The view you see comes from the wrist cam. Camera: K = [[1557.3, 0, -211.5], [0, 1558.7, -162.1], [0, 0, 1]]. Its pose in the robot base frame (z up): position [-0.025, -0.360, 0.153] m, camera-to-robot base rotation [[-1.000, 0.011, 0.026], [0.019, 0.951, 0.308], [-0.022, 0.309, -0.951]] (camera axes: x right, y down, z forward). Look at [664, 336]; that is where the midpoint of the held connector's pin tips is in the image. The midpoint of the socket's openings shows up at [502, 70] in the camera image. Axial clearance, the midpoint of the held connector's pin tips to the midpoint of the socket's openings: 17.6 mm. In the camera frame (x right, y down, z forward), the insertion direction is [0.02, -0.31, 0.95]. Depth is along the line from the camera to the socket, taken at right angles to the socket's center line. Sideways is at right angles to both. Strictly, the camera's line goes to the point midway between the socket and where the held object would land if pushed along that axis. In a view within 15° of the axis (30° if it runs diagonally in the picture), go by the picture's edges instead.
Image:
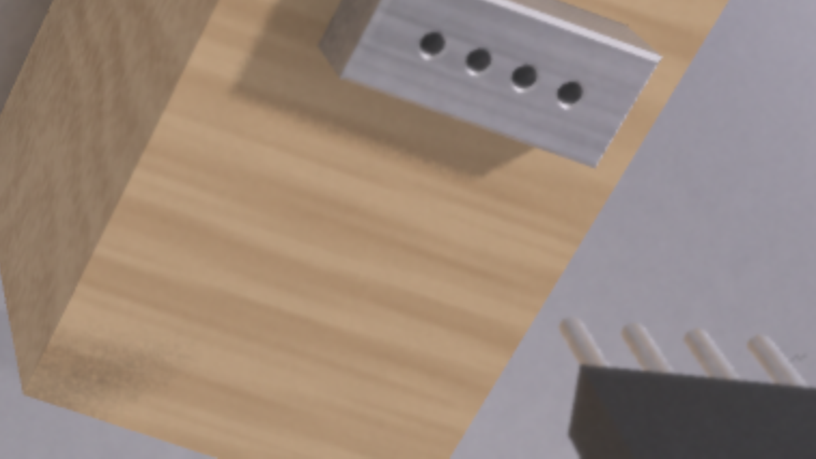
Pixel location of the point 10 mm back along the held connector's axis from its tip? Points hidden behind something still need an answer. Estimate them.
[737, 441]
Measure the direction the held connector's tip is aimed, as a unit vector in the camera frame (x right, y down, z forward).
[0.15, -0.25, 0.96]
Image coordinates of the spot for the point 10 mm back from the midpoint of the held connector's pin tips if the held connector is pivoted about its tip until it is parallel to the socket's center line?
[760, 450]
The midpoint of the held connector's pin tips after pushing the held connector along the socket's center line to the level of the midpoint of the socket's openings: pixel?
[536, 182]
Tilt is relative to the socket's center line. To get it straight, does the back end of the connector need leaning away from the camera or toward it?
Away from the camera
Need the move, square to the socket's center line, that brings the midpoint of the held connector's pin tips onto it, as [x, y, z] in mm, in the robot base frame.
[3.4, -8.7, 0.0]
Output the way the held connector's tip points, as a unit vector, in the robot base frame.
[-0.13, 0.05, -0.99]
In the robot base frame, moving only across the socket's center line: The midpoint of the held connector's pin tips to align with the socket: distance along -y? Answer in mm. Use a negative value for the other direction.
8.7
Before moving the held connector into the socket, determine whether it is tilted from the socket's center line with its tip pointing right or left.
right
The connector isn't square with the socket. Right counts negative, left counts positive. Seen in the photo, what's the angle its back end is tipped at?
3°
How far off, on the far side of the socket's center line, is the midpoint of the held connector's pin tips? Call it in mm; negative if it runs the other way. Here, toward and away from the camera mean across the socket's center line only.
8.7
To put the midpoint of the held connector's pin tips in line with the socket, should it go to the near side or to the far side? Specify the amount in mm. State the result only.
near side, 8.7 mm
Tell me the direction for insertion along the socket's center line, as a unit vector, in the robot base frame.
[0.00, 0.00, -1.00]
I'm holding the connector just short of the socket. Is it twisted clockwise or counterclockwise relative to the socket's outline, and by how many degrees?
Counterclockwise, 19 degrees.
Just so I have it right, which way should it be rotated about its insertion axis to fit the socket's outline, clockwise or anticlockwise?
Clockwise
